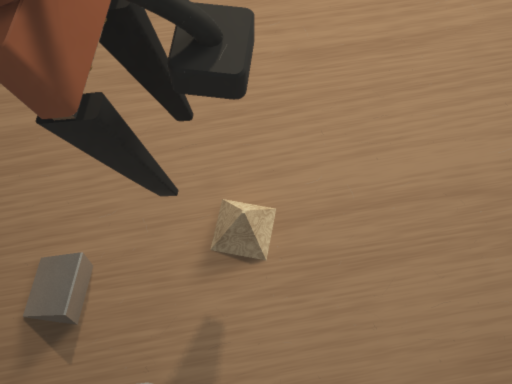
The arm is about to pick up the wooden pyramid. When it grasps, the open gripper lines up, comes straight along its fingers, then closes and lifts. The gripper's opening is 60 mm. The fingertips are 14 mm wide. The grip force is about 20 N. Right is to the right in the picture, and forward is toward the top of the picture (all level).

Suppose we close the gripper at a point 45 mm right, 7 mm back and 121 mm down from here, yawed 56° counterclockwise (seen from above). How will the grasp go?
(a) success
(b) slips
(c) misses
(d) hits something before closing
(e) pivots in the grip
b
